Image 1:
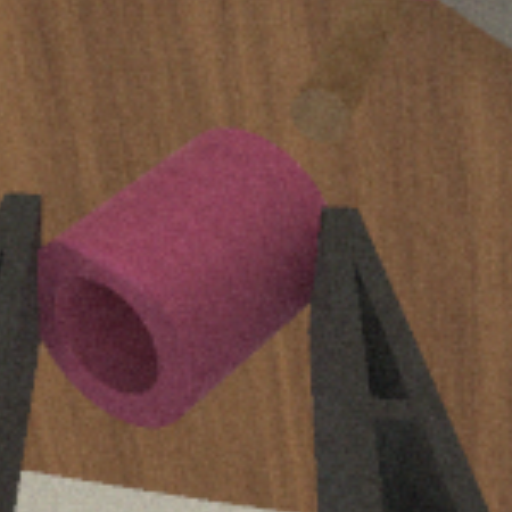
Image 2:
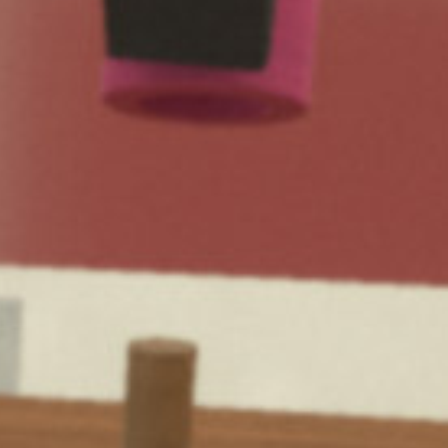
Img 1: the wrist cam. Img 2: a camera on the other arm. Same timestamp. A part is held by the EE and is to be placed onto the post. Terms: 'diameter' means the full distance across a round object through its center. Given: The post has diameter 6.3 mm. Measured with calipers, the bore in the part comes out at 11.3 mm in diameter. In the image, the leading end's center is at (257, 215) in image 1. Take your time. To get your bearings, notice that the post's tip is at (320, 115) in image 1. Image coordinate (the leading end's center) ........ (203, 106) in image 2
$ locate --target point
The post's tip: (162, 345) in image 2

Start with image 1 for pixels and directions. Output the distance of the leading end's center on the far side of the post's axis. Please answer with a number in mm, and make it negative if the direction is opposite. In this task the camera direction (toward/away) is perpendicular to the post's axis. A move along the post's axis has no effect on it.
-2.0
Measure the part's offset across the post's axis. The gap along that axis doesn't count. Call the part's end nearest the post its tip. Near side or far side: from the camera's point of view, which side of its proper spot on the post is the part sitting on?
Near side
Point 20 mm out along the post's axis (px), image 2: (177, 122)
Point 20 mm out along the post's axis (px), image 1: (261, 225)
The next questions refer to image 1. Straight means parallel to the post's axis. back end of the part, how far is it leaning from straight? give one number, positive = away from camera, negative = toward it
+9°
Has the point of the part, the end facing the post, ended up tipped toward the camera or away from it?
Toward the camera
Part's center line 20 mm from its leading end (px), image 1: (110, 333)
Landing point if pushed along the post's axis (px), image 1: (321, 97)
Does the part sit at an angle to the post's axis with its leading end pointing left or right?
Right
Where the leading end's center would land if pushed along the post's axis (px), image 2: (186, 347)
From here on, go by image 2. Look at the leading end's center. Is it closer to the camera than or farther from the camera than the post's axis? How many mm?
Closer, 0.4 mm
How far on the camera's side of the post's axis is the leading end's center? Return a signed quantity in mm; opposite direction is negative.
0.4
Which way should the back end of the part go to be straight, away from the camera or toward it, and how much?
Toward the camera, 19 degrees.
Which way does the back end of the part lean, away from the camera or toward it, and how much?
Away from the camera, 19 degrees.
